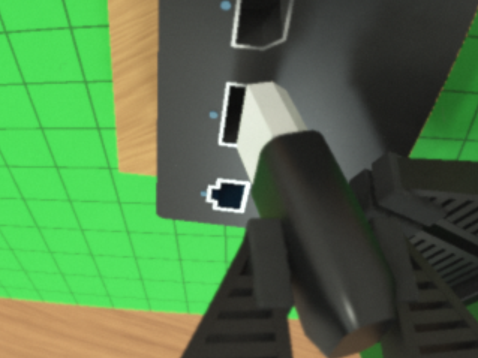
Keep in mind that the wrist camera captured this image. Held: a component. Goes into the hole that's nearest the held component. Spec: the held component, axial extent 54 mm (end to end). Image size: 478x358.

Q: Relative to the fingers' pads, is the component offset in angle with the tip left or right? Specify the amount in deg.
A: Left, 12°
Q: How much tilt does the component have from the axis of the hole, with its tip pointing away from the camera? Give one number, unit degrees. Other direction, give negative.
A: -3
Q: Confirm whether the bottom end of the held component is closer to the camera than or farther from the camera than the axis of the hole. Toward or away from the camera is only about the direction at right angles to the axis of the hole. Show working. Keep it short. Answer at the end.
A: Tip at [261, 114], hole at [245, 117]
Gap along the axis ≈ 7.6 mm
Pushed straight in, it lands at [261, 91]
Its miss has a component of 26.7 px closer to the camera
Scale that way ≈ 3.12 px/mm
Offset = 26.7 / 3.12 = 8.6 mm
Answer: Closer
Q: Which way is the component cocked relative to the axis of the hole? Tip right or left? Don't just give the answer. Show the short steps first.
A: Tip at [261, 114]
50 mm back along its center line: [352, 318]
If it were straight, that would be at [254, 325]
The difference has a component of 99.7 px right
At about 5.83 px/mm, that's 99.7 / 5.83 = 17.1 mm
Its rear end leans asin(17.1 / 50) = 20° that way, so its tip points left
Answer: Left
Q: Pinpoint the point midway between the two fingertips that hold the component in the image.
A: [319, 232]
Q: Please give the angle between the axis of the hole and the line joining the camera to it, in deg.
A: 44°
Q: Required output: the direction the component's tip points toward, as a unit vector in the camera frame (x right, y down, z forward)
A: [-0.21, -0.79, 0.58]
